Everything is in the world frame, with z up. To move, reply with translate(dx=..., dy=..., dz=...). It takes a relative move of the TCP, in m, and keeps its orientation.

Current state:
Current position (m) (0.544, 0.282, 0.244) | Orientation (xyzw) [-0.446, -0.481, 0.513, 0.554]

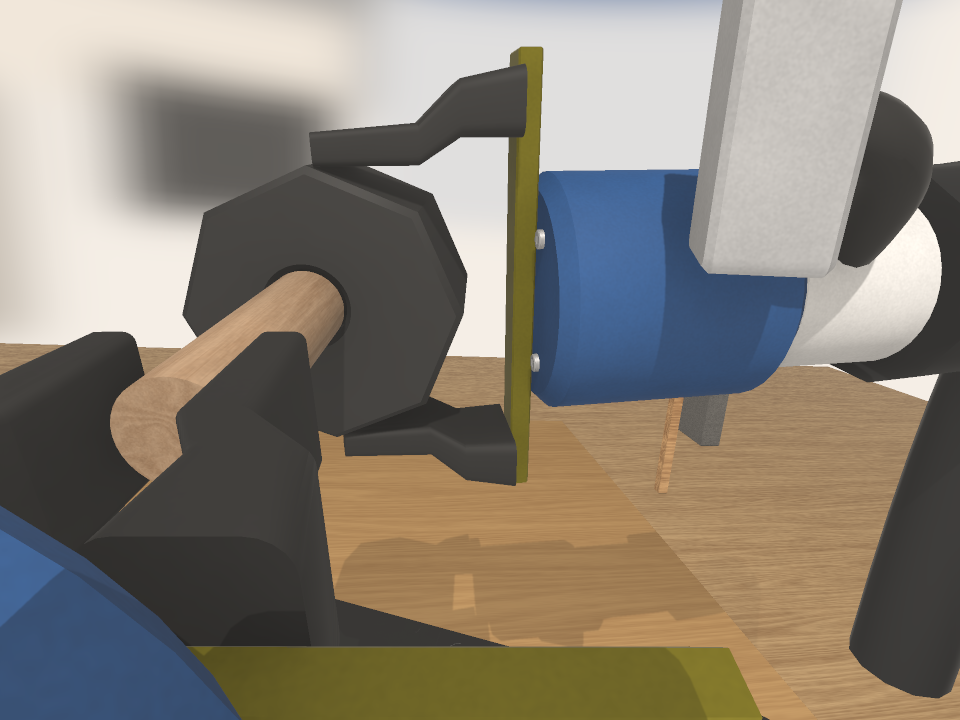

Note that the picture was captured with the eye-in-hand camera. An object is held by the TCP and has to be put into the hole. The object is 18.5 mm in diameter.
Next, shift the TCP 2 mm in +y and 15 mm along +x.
translate(dx=0.015, dy=0.002, dz=0.000)
